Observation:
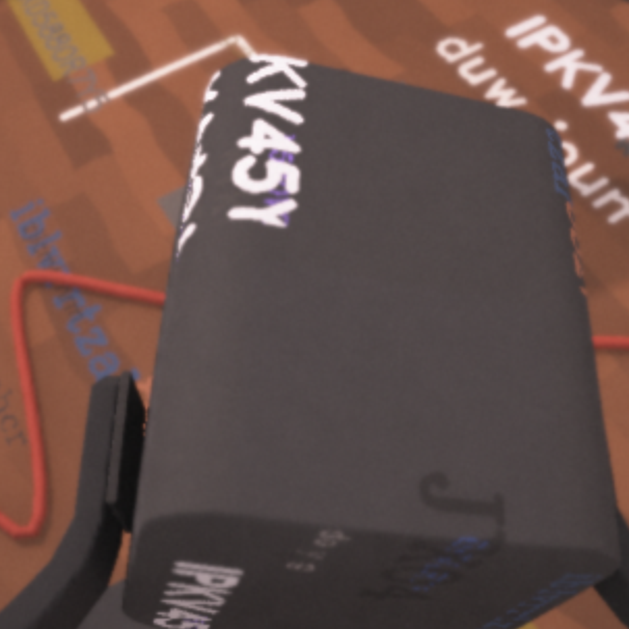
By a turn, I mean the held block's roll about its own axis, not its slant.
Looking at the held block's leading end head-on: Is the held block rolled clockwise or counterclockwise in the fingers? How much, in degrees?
15.6° counterclockwise
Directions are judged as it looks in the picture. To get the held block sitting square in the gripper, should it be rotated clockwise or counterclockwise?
counterclockwise
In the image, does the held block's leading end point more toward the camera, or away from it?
away
